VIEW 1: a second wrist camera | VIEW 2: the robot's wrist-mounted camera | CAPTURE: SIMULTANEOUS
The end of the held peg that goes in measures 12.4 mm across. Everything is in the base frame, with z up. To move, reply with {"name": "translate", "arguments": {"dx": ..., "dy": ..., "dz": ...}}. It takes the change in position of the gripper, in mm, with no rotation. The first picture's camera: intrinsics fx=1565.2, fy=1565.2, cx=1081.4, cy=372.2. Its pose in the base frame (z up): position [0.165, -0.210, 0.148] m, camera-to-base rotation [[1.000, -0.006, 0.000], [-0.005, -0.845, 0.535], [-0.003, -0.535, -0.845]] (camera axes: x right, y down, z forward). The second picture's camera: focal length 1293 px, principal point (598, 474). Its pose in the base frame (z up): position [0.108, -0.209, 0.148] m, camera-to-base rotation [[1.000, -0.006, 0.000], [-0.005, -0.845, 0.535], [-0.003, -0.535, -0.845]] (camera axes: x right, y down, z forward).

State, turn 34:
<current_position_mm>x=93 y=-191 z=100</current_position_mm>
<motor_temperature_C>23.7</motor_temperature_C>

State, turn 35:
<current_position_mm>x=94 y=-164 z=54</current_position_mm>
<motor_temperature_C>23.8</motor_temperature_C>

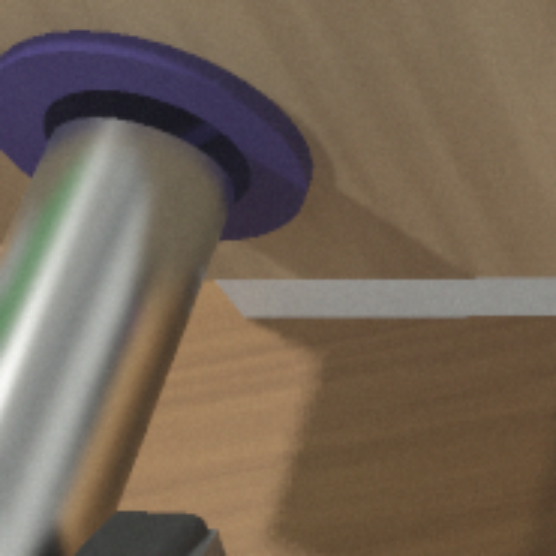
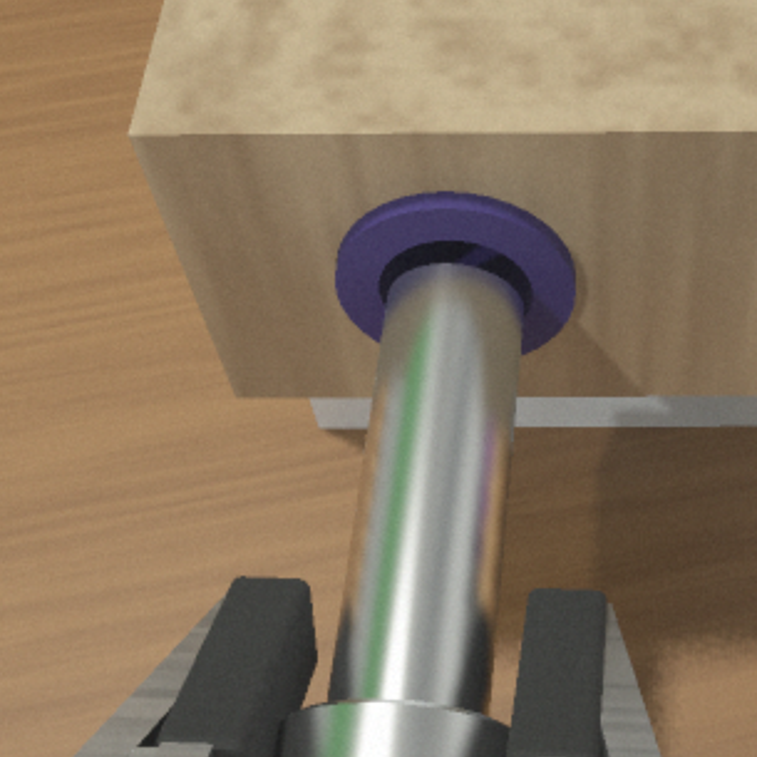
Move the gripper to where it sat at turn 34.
{"name": "translate", "arguments": {"dx": -1, "dy": -27, "dz": 46}}
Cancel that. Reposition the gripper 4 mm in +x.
{"name": "translate", "arguments": {"dx": 4, "dy": 0, "dz": 0}}
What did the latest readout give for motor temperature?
23.8 C
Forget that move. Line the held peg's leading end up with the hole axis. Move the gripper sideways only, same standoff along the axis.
{"name": "translate", "arguments": {"dx": 0, "dy": 0, "dz": 0}}
